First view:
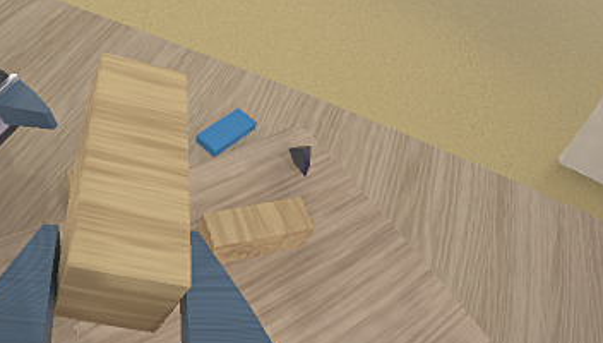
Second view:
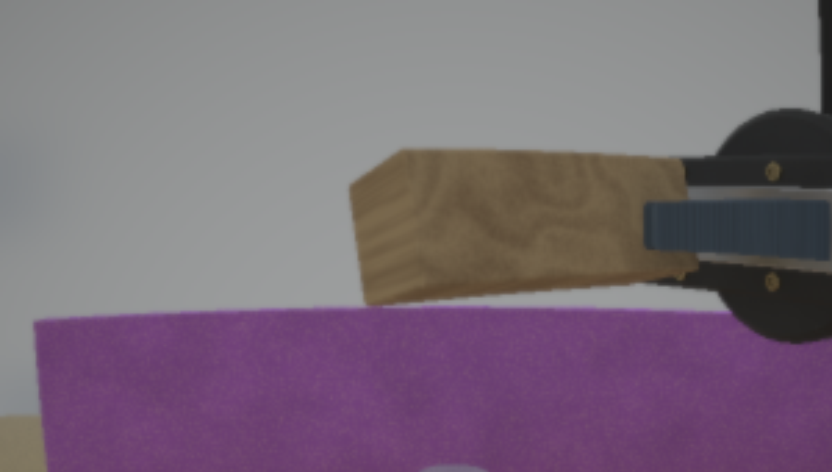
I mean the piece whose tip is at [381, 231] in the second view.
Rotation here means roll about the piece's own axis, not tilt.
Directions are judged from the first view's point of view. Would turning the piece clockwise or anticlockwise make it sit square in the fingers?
Anticlockwise
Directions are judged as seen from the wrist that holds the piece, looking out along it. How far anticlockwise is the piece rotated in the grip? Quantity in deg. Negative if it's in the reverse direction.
-13
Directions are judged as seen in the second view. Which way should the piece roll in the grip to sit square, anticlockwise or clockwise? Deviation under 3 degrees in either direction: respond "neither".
Clockwise
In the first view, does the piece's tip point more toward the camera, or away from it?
Away
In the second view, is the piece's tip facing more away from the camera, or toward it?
Toward
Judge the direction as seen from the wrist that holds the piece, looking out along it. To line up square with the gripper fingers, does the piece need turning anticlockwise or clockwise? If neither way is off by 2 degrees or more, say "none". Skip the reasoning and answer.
Anticlockwise
